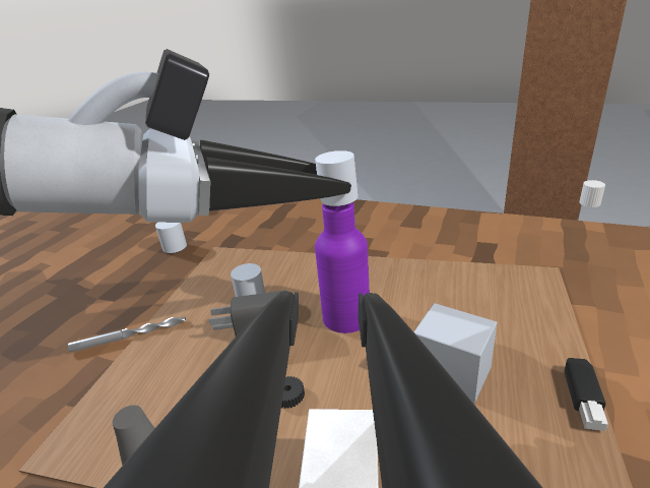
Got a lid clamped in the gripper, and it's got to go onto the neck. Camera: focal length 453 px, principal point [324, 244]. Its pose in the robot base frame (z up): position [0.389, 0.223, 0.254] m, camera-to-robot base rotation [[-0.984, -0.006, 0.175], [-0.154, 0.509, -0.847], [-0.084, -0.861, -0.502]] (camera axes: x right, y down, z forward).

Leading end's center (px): [339, 198]
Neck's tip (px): [337, 204]
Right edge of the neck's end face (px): [353, 203]
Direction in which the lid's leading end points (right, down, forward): [0.12, 0.87, 0.47]
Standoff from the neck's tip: 6.7 mm
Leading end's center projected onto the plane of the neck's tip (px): [339, 206]
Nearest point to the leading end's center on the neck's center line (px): [337, 196]
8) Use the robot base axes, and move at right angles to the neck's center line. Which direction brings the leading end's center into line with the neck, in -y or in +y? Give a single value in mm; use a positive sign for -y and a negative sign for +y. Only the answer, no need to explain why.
3.7
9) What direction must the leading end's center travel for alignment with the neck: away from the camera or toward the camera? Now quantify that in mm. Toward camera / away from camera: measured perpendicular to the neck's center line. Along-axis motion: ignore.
3.9 mm away
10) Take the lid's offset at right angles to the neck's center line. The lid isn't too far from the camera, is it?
No, it isn't.
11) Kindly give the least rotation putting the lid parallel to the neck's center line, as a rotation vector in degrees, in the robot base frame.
[-1, -2, 0]
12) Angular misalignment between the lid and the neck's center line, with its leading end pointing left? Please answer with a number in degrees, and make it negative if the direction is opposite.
-2
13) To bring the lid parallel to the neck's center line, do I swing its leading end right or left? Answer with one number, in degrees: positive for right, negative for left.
-2
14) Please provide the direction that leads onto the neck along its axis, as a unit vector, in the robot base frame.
[0.00, 0.00, -1.00]
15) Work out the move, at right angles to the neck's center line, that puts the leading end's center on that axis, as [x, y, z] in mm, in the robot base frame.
[2.0, -3.7, 0.0]
